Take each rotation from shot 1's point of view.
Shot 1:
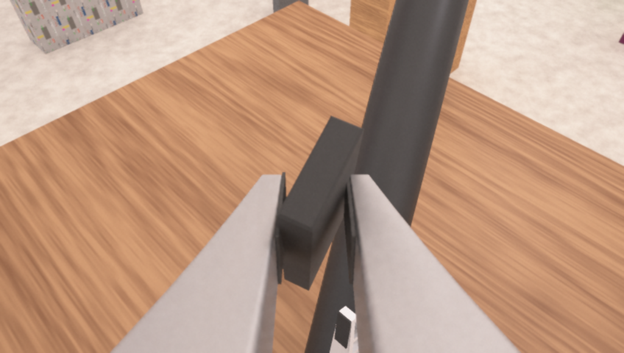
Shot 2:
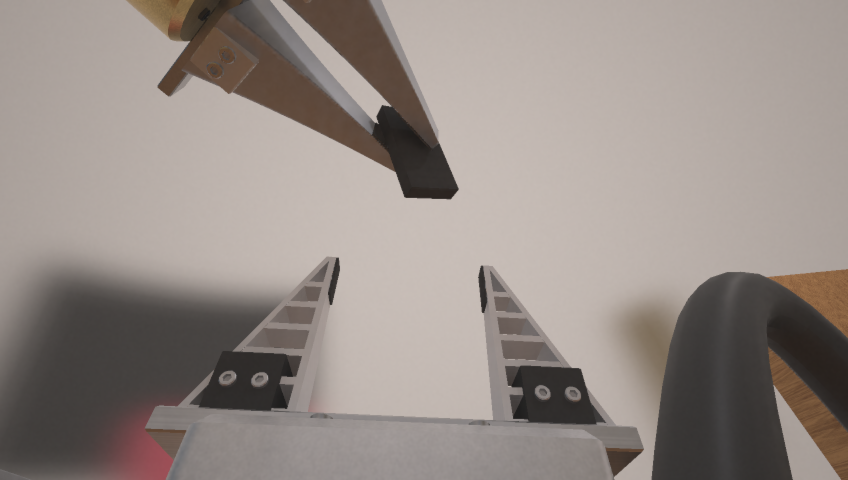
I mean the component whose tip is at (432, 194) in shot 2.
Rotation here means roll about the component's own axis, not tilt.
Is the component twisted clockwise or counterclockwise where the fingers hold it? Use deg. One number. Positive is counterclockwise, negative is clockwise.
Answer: -25
